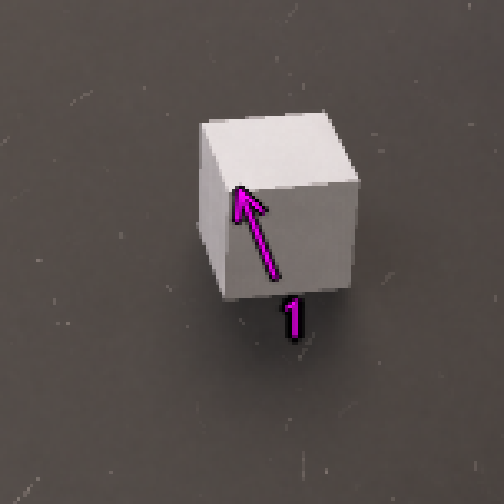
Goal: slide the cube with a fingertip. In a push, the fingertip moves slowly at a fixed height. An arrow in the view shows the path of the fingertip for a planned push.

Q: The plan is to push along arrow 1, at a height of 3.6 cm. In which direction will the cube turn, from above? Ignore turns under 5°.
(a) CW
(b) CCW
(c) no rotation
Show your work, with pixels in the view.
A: The push goes from (274, 277) to (240, 191).
In the view, it goes mostly up.
The center of mass is at (275, 204). Projected to the push's height, it's at (277, 166).
The push's line passes left of the center of mass.
Pushing up, left of the center of mass, turns it clockwise.
Answer: a
